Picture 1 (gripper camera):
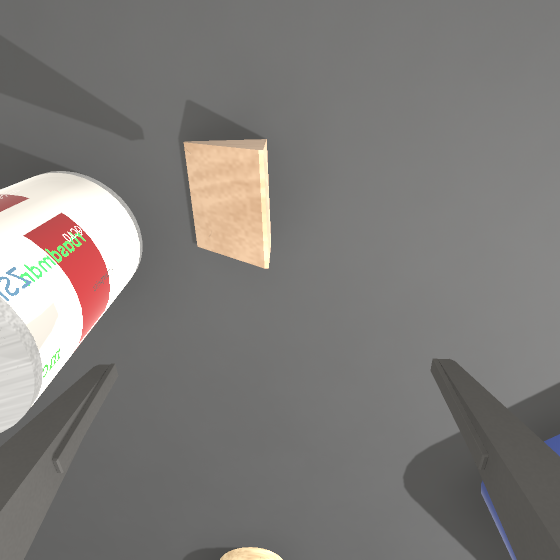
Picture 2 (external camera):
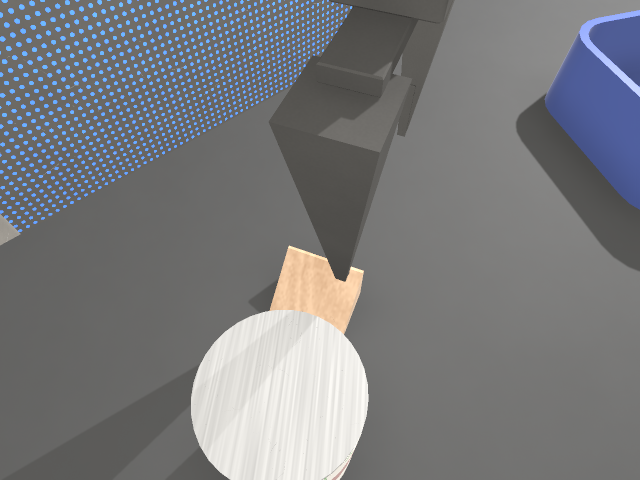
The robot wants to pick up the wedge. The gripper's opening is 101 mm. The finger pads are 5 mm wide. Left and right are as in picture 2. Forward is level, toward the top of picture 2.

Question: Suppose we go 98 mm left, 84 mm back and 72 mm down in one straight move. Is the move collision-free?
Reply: No
